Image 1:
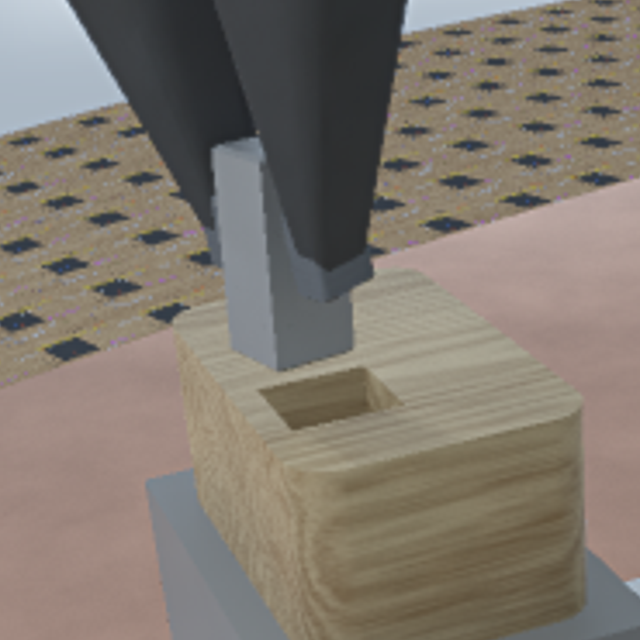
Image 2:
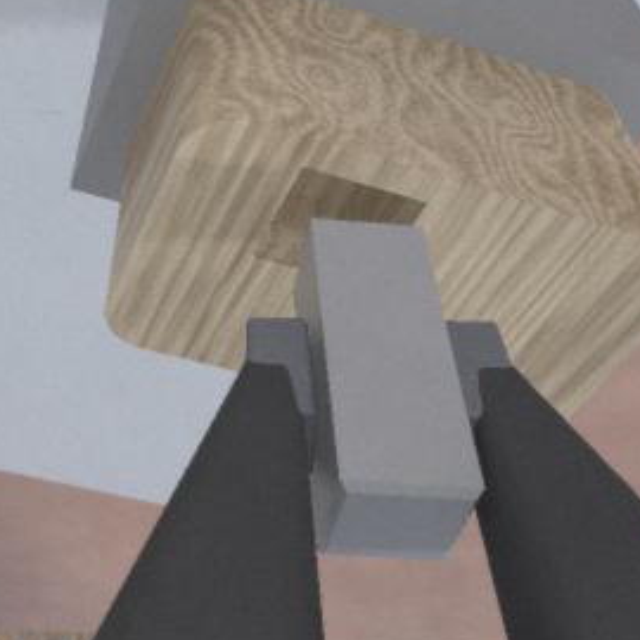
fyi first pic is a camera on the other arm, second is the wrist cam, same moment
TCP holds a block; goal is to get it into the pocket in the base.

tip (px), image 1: [292, 352]
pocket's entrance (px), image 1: [329, 397]
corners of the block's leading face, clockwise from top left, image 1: [238, 352], [305, 333], [348, 352], [279, 373]
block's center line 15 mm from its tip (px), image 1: [286, 271]
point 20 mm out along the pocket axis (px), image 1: [319, 293]
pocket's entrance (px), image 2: [337, 230]
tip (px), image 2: [355, 254]
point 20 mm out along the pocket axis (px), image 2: [351, 337]
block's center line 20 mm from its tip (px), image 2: [374, 380]
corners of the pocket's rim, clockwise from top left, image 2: [302, 166], [427, 202], [369, 287], [251, 256]
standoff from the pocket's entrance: 10.5 mm
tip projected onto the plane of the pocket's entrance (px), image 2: [347, 201]
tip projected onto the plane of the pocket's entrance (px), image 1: [298, 407]
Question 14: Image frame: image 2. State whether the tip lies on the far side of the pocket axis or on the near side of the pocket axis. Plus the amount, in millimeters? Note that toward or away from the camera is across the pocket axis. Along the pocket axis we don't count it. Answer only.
5.9 mm to the near side
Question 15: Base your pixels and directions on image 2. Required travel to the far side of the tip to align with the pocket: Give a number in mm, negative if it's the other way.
5.9
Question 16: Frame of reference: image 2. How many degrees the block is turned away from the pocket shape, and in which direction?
14° counterclockwise
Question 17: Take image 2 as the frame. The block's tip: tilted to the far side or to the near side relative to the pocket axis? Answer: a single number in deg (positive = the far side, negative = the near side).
-2
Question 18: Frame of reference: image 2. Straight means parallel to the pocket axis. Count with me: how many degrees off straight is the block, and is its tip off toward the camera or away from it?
2 degrees, toward the camera.
